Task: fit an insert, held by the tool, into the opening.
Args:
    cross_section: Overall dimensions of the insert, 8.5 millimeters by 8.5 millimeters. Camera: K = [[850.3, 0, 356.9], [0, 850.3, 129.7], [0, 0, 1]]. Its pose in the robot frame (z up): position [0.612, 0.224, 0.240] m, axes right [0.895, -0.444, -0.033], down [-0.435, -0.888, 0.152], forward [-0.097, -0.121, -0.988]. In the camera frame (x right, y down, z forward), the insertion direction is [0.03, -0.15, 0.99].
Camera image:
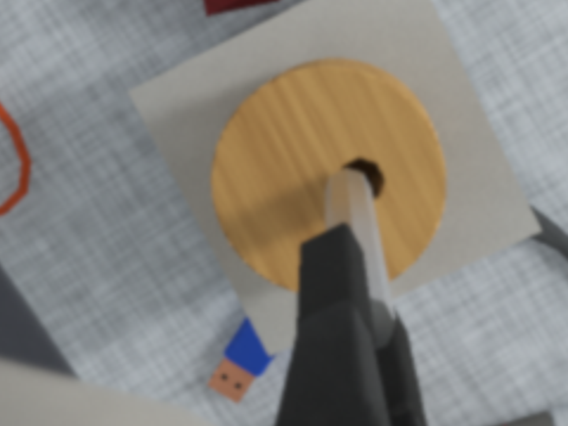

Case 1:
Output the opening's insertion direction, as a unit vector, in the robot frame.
[0.00, 0.00, -1.00]

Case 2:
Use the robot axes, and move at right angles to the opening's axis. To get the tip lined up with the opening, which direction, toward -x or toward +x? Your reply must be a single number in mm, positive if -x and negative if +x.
-2.8

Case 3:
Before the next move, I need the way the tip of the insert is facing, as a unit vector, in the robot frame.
[-0.02, 0.14, -0.99]

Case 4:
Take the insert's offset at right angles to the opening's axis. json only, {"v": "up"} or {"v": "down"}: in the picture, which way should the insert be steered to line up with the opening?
{"v": "up"}

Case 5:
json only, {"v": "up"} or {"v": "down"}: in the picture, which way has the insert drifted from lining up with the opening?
{"v": "down"}

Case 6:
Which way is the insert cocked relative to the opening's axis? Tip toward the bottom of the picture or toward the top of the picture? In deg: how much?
Up, 7 deg

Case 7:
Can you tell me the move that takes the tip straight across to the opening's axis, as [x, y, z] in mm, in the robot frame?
[2.8, 0.0, 0.0]

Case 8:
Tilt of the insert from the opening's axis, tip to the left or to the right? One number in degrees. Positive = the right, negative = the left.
-5

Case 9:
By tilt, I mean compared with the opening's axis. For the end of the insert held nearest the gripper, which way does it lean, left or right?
right
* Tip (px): (347, 189)
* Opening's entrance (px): (360, 181)
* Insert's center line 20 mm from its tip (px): (351, 227)
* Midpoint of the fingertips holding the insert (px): (354, 289)

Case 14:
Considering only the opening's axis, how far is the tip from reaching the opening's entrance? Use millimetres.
Hard to tell when looking along the axis: roughly 0 to 15 mm. A look from the side would help.
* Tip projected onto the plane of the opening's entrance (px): (348, 187)
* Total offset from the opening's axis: 2.8 mm
